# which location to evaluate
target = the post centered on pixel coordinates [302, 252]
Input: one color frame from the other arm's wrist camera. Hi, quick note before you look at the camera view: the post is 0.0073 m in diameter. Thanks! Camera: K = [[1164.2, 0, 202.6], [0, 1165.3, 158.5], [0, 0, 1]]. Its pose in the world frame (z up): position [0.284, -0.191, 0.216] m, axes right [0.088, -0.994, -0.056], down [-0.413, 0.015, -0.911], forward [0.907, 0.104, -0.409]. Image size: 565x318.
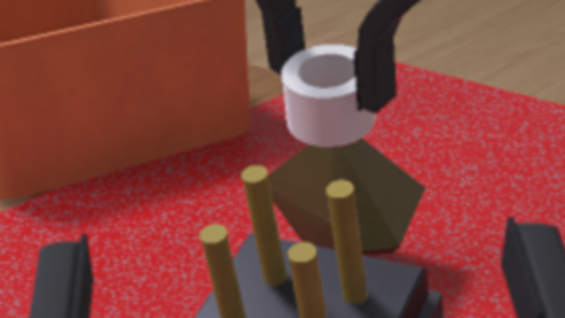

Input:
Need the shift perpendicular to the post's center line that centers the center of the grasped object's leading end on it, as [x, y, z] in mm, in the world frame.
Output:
[-6.3, 11.6, -2.8]
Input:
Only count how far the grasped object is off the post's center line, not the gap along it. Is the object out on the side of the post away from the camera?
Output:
Yes
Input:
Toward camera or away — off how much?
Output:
5.7 mm away from the camera.
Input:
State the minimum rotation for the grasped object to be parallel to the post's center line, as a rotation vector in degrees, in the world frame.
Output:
[-3, 1, -1]
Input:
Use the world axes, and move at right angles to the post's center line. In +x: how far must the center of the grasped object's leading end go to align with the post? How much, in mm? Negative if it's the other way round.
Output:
-6.3
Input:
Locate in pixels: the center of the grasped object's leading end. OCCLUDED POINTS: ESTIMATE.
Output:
(331, 119)
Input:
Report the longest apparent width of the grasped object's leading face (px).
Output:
88
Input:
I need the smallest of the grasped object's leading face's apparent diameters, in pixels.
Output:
53
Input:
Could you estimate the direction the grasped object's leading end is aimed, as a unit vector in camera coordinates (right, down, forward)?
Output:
[0.13, 0.77, 0.62]
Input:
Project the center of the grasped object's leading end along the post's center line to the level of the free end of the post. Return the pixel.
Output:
(347, 230)
